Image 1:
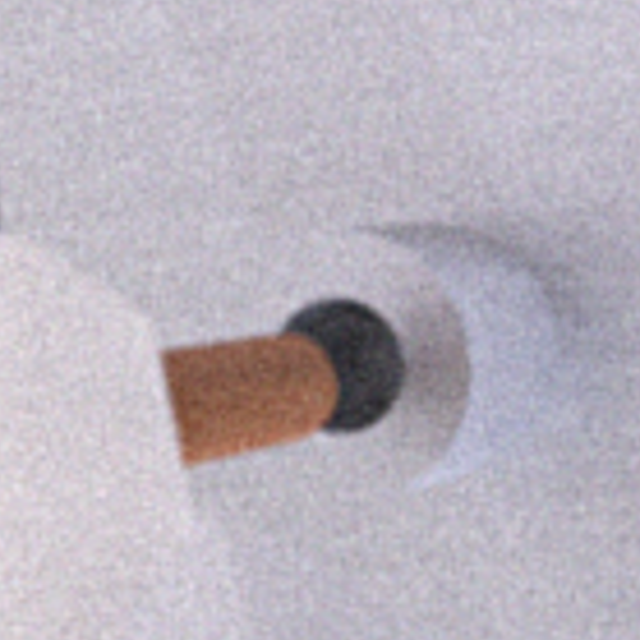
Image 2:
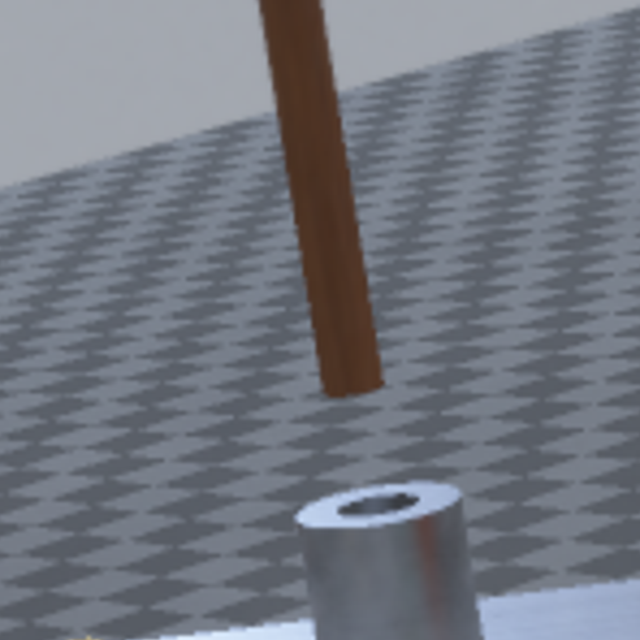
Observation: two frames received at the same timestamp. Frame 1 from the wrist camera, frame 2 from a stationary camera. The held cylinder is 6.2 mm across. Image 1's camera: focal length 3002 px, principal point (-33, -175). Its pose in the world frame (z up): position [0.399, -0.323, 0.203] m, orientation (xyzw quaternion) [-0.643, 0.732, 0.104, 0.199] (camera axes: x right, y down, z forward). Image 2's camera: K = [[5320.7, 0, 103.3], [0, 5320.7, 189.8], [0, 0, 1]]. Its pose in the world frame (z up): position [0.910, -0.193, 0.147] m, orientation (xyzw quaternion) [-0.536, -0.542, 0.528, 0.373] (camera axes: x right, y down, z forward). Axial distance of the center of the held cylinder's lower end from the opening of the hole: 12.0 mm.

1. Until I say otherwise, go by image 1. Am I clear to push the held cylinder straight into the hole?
Yes. It's lined up and straight, so push it straight in.
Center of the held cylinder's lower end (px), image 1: (284, 387)
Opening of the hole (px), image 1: (337, 365)
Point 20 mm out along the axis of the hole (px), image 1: (223, 386)
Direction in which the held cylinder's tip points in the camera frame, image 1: [0.42, 0.11, 0.90]
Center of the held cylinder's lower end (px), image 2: (353, 389)
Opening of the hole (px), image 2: (378, 505)
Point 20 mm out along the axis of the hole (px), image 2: (347, 312)
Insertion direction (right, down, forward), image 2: [0.16, 0.97, 0.16]
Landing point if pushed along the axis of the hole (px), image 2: (372, 504)
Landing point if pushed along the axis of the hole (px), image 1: (349, 374)

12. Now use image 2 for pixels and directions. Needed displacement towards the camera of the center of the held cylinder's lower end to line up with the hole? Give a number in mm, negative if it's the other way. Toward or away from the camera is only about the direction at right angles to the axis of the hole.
+1

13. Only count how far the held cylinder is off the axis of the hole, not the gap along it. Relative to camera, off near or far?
Far
